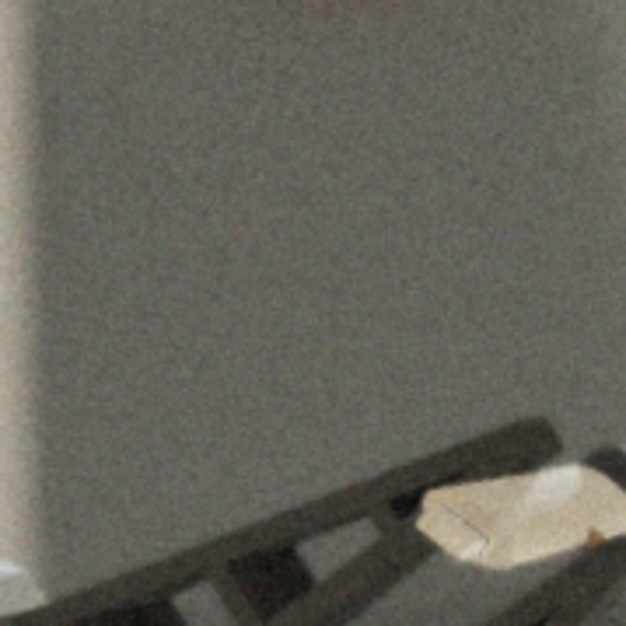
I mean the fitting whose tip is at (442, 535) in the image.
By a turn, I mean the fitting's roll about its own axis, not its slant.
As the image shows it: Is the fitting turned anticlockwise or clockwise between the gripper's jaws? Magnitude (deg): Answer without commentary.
Anticlockwise, 19.7°
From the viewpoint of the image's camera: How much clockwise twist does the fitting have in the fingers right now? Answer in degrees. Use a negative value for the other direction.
-19.7
